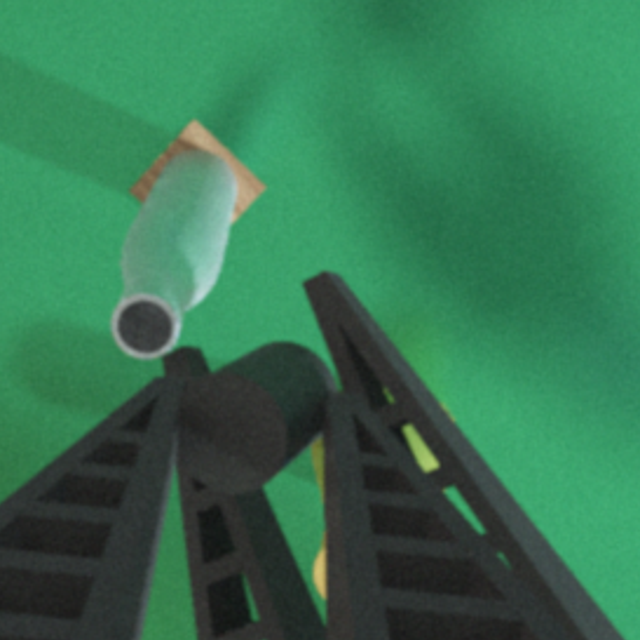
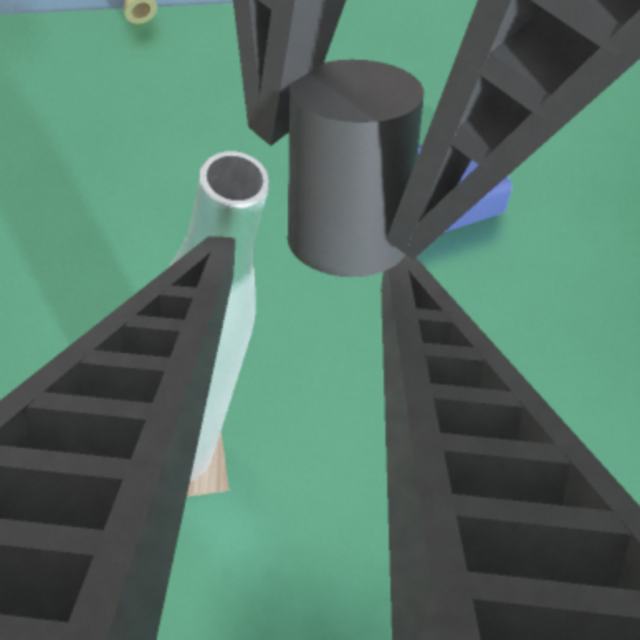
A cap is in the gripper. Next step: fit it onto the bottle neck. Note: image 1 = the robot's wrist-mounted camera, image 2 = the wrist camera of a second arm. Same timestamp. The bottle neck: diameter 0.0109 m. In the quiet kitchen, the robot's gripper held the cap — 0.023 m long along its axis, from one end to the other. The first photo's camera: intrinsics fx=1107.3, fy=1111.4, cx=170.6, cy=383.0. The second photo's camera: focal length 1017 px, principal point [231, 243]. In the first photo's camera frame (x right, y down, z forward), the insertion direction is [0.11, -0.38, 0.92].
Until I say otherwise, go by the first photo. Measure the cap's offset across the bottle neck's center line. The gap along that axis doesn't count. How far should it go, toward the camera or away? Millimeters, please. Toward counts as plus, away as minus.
+1.8 mm
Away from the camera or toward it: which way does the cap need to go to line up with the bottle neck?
toward
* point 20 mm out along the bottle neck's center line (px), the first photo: [127, 374]
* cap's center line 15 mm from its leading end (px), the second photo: [353, 145]
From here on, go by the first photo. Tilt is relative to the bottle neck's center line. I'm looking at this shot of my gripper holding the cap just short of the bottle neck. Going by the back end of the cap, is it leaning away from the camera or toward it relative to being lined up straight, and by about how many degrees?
Toward the camera, 5°
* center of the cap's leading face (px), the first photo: [285, 394]
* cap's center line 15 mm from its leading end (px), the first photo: [250, 419]
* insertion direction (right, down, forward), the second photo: [-0.14, 0.57, 0.81]
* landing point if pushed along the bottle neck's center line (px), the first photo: [286, 365]
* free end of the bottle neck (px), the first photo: [144, 327]
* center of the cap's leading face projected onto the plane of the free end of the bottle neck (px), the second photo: [328, 288]
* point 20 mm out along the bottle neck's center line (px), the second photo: [256, 87]
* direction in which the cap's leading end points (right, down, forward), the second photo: [0.02, 0.80, 0.59]
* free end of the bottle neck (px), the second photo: [234, 177]
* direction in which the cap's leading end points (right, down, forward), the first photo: [0.42, -0.22, 0.88]
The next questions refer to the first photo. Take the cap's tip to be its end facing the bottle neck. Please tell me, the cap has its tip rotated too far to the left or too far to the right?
Too far to the right.
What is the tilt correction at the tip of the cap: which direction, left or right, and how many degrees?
Left, 20°
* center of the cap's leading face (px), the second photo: [347, 241]
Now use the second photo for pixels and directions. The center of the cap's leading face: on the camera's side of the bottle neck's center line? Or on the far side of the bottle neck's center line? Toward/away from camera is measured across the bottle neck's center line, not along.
camera's side
